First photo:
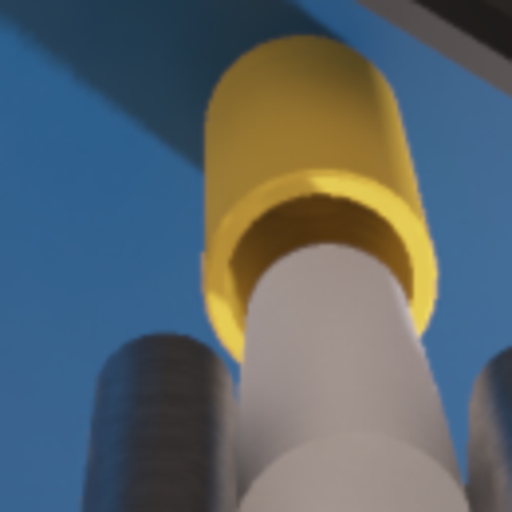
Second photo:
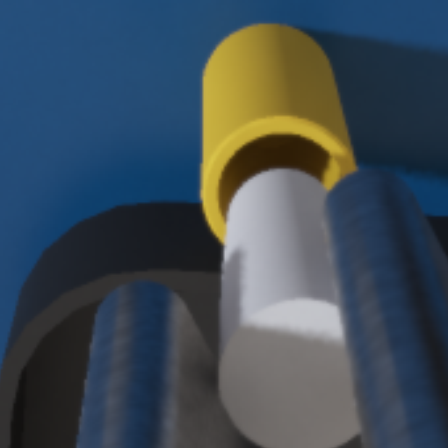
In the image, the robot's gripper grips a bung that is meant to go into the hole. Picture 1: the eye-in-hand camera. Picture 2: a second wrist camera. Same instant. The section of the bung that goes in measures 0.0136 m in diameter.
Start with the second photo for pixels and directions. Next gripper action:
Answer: It's lined up and straight, so slide it straight in.
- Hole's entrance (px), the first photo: (320, 283)
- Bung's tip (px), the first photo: (327, 322)
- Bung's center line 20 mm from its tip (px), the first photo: (346, 489)
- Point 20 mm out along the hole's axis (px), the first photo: (337, 436)
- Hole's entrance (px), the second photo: (281, 193)
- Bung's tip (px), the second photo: (282, 221)
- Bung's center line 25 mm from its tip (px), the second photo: (300, 372)
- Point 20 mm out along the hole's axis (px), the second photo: (294, 299)
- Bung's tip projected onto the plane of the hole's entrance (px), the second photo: (279, 194)
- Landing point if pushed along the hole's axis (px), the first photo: (323, 283)
